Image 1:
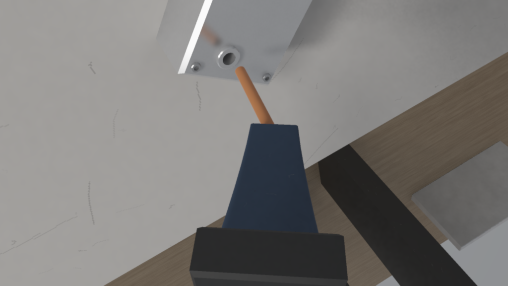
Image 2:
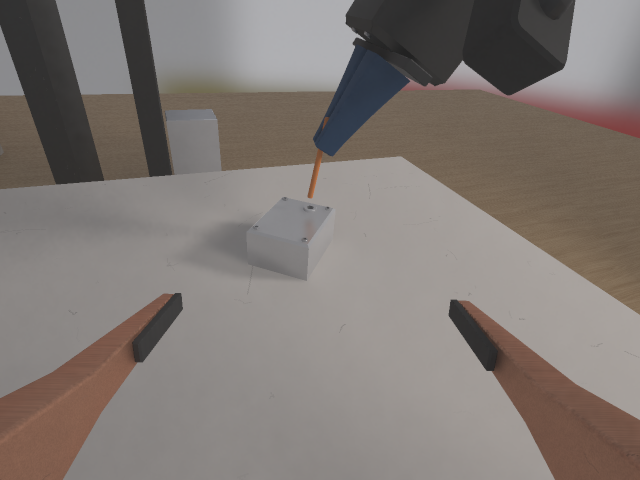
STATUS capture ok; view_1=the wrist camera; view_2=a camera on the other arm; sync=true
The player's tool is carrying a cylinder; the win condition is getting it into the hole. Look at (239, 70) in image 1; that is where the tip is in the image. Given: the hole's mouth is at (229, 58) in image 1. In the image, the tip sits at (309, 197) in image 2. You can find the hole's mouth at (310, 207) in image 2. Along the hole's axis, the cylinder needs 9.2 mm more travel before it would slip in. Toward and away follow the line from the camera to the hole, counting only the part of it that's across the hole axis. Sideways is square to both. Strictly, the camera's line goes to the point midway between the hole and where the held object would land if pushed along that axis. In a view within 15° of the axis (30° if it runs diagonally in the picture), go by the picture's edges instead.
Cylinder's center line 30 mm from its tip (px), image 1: (264, 117)
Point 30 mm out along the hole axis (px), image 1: (262, 101)
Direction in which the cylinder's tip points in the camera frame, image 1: [-0.32, -0.69, 0.65]
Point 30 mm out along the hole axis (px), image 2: (312, 173)
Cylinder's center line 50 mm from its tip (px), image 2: (323, 136)
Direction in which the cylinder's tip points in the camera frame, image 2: [-0.21, 0.82, 0.53]
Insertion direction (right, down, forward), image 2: [-0.06, 0.84, 0.54]
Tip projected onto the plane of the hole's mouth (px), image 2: (309, 207)
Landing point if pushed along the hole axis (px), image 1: (230, 58)
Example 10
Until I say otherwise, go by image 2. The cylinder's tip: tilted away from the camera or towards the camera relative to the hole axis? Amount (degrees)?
Towards, 0.5°
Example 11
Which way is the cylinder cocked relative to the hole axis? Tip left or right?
Left
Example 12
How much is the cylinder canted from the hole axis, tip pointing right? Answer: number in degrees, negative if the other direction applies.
-8.5
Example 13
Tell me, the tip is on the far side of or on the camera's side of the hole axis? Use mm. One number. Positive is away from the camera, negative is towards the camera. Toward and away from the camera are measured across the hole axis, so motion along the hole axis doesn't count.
-0.1
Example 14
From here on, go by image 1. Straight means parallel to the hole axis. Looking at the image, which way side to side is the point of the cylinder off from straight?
Right
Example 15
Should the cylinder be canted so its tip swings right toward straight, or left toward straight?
Left
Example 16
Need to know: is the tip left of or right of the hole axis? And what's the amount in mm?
Right, 0.6 mm
